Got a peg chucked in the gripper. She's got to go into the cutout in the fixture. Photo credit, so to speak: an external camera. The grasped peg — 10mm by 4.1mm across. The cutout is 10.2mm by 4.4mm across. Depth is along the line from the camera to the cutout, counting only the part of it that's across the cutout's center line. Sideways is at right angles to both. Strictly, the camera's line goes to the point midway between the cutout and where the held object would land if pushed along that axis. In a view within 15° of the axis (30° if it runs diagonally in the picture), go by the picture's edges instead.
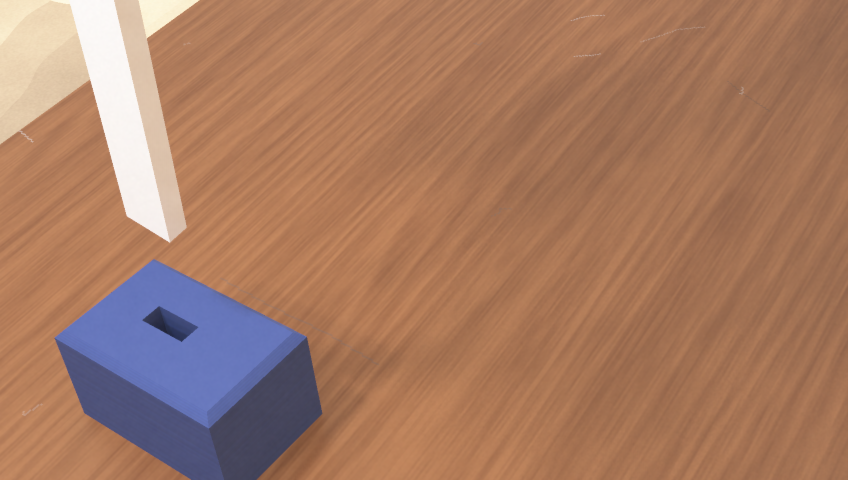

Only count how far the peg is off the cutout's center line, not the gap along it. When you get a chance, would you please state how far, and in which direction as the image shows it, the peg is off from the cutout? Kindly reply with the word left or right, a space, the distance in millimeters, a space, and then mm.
right 2.8 mm
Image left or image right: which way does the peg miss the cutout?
Image right
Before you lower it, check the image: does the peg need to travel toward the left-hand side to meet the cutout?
Yes
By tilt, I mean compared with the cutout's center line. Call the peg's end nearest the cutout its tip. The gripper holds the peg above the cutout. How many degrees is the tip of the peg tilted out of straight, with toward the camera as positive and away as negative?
-9.9°
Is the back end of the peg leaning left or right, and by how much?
Right, 1.7°
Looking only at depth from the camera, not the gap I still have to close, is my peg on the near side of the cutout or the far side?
It's on the far side.
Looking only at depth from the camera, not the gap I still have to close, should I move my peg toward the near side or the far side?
Toward the near side.
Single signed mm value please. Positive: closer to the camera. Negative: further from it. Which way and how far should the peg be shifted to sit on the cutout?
2.5
